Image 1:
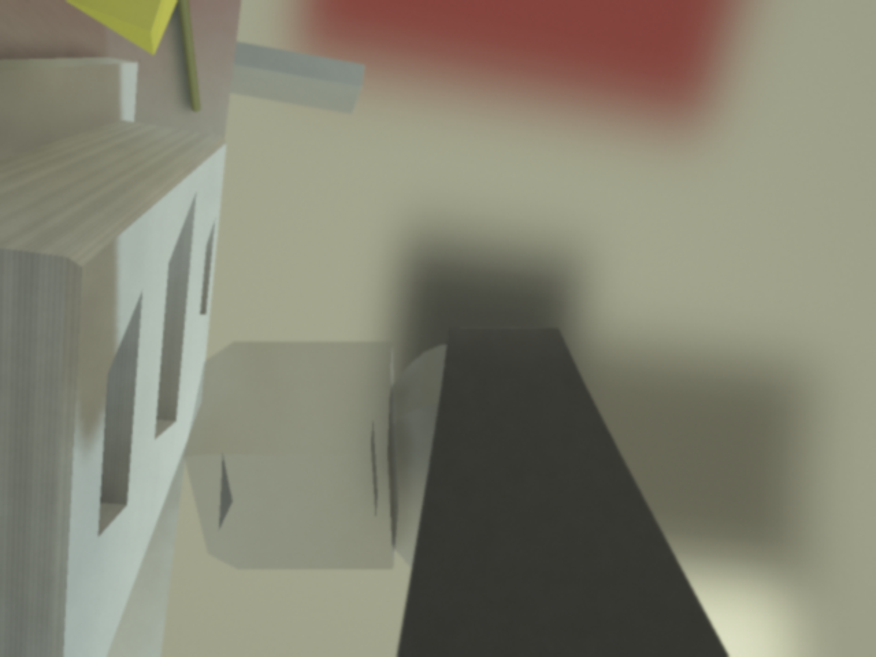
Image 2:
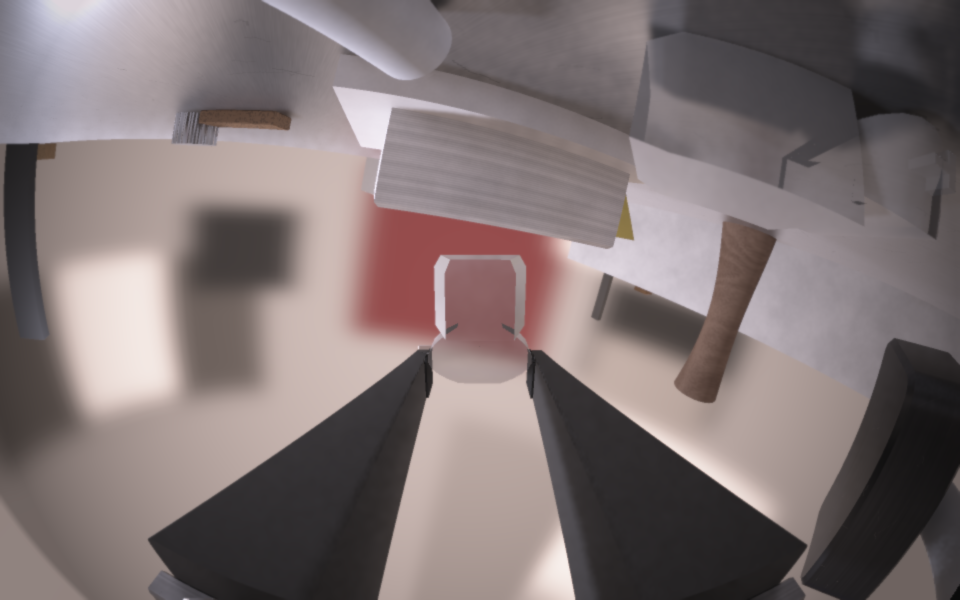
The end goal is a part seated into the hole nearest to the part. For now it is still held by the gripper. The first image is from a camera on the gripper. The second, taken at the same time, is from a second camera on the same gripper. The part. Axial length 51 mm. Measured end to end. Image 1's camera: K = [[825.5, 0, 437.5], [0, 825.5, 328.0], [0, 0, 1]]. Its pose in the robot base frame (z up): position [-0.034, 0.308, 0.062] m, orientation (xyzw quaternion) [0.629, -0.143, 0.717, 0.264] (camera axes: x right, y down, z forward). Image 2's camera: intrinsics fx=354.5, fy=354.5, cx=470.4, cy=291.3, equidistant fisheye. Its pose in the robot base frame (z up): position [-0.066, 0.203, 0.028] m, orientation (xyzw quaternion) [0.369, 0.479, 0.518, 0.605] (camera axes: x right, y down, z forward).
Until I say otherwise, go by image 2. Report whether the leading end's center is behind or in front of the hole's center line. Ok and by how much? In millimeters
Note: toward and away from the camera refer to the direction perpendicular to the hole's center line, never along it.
4.1 mm in front
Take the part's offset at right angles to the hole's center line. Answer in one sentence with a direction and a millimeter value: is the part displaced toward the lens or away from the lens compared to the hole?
It is displaced 4.1 mm toward the lens.
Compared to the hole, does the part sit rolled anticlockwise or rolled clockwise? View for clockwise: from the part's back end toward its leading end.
anticlockwise
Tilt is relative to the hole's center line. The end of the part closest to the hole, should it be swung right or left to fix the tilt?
It should be swung right.
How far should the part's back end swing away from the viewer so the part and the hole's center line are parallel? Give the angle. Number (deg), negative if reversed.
+3.2
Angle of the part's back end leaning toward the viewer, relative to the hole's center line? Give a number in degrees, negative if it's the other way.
+3.2
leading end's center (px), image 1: [208, 470]
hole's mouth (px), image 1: [119, 428]
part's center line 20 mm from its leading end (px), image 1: [332, 470]
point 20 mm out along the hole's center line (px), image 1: [247, 441]
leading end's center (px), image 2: [480, 257]
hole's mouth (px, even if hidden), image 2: [496, 220]
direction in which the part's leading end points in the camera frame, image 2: [0.00, -0.98, -0.21]
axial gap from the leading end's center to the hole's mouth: 14.6 mm
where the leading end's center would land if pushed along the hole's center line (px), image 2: [488, 219]
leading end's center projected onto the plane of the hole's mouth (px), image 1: [114, 461]
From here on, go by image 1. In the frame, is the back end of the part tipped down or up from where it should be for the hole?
up
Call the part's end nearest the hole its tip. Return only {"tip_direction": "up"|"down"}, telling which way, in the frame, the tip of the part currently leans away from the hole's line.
{"tip_direction": "down"}
